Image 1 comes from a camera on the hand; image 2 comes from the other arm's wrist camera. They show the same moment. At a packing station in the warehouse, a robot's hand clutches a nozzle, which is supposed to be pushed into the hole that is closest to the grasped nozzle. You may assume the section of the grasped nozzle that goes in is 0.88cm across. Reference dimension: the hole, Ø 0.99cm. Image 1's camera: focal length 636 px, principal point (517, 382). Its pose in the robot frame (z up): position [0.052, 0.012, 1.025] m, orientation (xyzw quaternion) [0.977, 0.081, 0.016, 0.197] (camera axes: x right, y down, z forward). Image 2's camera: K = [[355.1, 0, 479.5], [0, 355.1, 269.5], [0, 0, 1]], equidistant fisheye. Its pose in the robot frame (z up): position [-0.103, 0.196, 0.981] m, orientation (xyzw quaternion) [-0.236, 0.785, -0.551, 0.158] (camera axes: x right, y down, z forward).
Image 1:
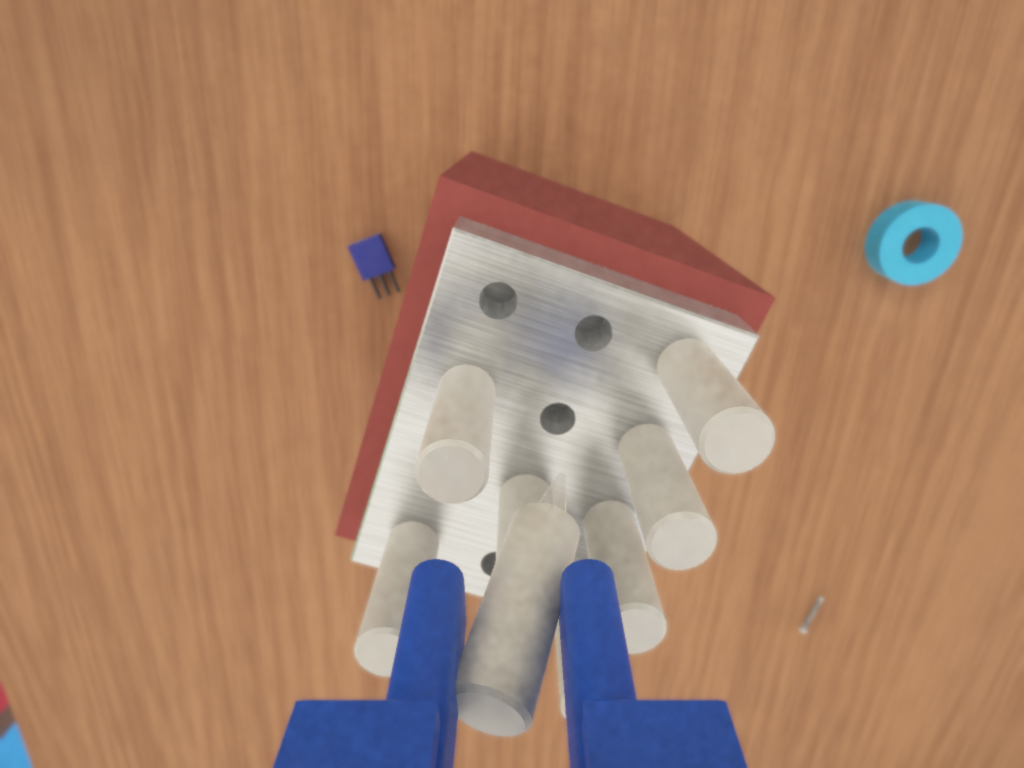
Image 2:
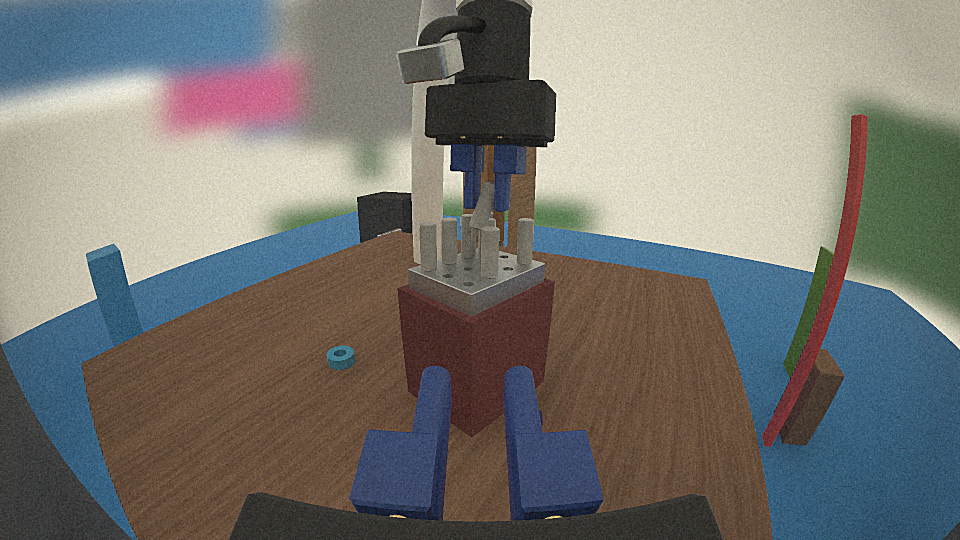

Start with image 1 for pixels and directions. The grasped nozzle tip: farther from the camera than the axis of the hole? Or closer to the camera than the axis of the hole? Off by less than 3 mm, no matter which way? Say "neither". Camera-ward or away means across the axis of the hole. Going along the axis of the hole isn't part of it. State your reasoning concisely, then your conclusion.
Image 1: tip at (562, 475), hole at (557, 419)
Image 2: tip at (470, 244), hole at (468, 268)
Let g be the gap along the axis, d the offset away from image 1's camera, and s the offset to the right in image 1
s ≈ -0.7 mm
In image 1 it looks 13.8 mm out along the axis: 0.44 g + 0.9 d = 13.8
In image 2 it looks 23.0 mm out along the axis: 0.94 g + 0.33 d + 0.1 s = 23.0
Solving: g = 23.1 mm, d = 4.0 mm
So: Farther

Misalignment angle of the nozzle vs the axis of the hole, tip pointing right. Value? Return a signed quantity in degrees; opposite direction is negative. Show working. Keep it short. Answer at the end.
Tip at (562, 475)
50 mm back along its center line: (503, 662)
If it were straight, that would be at (580, 626)
The difference has a component of 83.8 px left
At about 5.61 px/mm, that's 83.8 / 5.61 = 14.9 mm
Its back end leans asin(14.9 / 50) = 17° that way, so its tip points right
So: 17

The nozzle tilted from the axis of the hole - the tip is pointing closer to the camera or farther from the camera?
Closer
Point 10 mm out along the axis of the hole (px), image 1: (560, 435)
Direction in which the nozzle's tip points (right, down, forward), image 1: [0.27, -0.57, 0.77]
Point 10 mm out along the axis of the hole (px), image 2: (468, 258)
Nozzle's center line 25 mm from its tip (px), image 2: (480, 219)
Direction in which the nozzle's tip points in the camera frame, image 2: [-0.35, 0.91, 0.22]
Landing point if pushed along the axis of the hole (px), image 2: (470, 267)
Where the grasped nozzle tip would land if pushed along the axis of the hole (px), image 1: (556, 431)

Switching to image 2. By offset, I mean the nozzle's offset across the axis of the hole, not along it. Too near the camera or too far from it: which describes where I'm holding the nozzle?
Too far from it.
